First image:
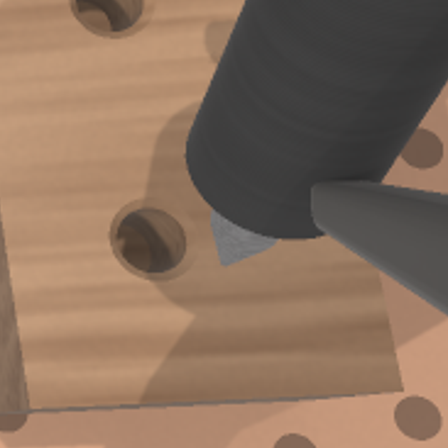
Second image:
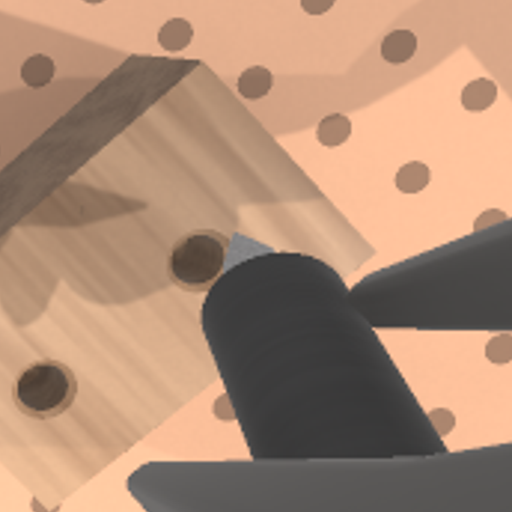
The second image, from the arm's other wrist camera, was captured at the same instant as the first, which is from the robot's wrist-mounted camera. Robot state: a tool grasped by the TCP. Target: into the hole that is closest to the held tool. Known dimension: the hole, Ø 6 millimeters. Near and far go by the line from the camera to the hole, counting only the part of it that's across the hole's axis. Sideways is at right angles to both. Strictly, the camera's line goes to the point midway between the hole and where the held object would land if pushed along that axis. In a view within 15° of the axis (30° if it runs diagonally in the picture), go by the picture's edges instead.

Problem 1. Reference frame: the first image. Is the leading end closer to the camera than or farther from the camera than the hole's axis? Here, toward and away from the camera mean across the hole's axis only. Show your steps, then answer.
The first image: leading end at (224, 262), hole at (154, 239)
The second image: leading end at (236, 235), hole at (200, 260)
Let g be the gap along the axis, d the offset away from the first image's camera, and s the offset downward in the first image
s ≈ 3.9 mm
In the first image it looks 4.1 mm out along the axis: 0.3 g + 0.95 d - 0.04 s = 4.1
In the second image it looks 1.8 mm out along the axis: 0.41 g - 0.91 d + 0.06 s = 1.8
Solving: g = 8.1 mm, d = 1.9 mm
=> farther

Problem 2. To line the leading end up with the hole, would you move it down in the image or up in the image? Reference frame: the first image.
up
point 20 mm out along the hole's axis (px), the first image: (228, 208)
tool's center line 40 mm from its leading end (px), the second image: (327, 419)
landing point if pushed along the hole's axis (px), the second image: (206, 224)
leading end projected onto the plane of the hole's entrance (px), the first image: (195, 271)
